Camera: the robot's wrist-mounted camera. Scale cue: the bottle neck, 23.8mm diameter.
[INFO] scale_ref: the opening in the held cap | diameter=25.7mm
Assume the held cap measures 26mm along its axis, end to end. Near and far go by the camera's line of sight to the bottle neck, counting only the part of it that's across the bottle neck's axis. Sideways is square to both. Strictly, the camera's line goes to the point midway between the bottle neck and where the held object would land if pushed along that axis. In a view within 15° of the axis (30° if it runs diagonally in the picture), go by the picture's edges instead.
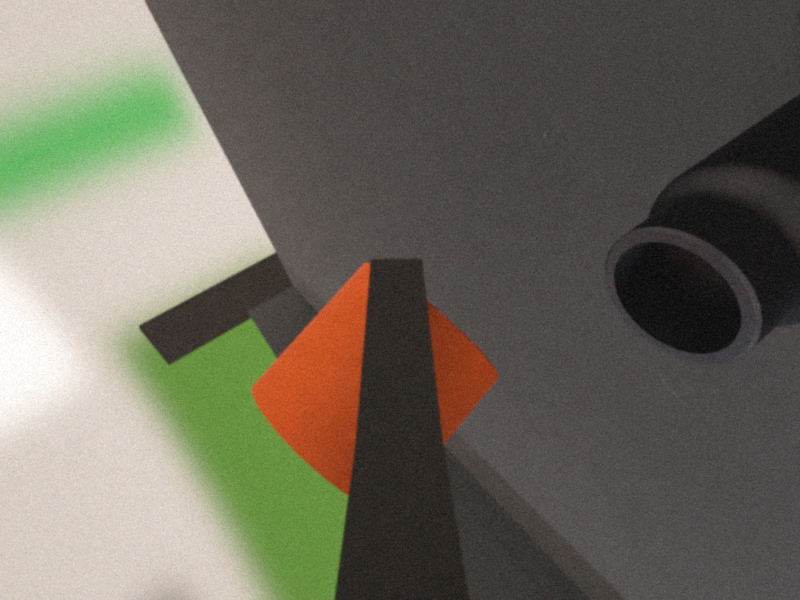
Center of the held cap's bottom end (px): (429, 320)
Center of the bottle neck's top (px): (670, 299)
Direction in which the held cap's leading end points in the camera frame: [0.66, -0.74, 0.13]
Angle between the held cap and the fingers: 46 degrees
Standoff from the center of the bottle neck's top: 28.9 mm
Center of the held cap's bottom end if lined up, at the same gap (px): (531, 409)
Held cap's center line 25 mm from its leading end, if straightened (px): (298, 407)
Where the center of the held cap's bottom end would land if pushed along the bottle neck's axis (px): (552, 239)

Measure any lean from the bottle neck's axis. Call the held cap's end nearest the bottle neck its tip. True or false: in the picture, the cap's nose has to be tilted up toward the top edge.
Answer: False

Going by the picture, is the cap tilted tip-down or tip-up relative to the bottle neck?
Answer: tip-up

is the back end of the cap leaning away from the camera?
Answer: yes

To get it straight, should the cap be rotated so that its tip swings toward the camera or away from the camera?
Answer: Away from the camera

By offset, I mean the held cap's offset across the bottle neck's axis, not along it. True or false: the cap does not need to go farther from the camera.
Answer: True

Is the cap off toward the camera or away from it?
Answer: away
